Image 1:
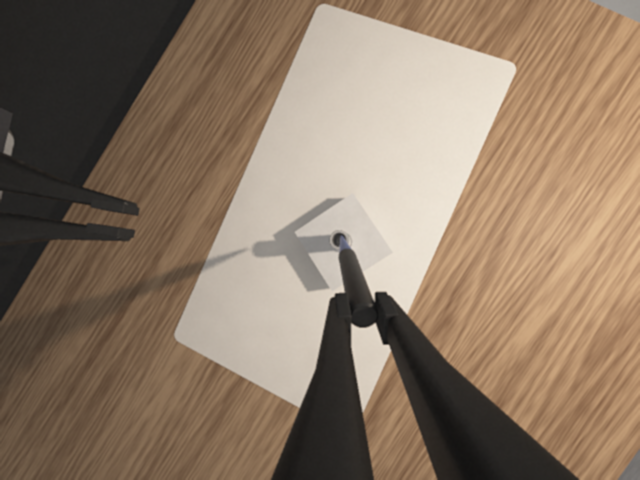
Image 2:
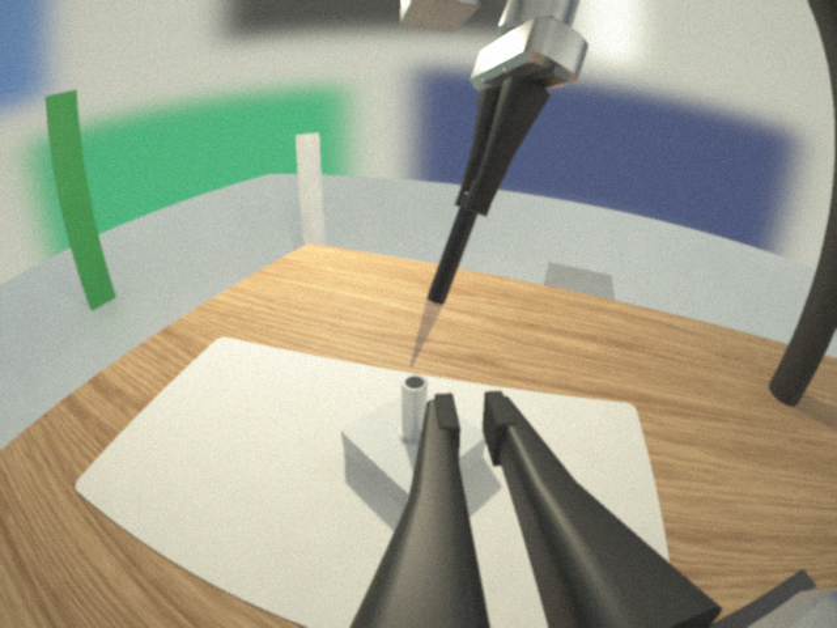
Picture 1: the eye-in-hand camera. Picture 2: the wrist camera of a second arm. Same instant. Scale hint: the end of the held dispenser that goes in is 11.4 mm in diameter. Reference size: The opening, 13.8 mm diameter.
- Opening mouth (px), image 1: [339, 239]
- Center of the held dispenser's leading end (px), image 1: [341, 236]
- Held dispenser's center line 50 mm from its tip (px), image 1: [347, 256]
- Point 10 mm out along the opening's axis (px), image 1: [338, 239]
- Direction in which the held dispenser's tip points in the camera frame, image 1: [-0.03, -0.30, 0.95]
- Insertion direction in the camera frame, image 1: [0.11, 0.04, 0.99]
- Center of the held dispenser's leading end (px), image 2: [411, 366]
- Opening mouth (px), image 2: [414, 382]
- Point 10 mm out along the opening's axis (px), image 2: [414, 371]
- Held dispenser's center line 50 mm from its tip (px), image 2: [435, 300]
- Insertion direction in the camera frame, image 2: [-0.02, 0.87, 0.50]
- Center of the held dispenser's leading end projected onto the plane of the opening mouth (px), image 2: [411, 379]
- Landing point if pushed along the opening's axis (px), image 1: [342, 237]
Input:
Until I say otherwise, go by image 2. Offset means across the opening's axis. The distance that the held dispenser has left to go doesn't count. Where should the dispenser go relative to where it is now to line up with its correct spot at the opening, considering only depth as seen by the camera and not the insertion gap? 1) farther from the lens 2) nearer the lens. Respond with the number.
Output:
2
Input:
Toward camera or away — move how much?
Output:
2.5 mm toward the camera.
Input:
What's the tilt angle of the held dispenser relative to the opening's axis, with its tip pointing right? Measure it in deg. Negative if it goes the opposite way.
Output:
-18
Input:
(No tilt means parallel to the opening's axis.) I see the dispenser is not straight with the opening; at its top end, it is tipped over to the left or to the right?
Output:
It is tipped to the right.
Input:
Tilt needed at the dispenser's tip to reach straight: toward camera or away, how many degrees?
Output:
Away, 12°
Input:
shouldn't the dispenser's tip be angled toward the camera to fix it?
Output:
no
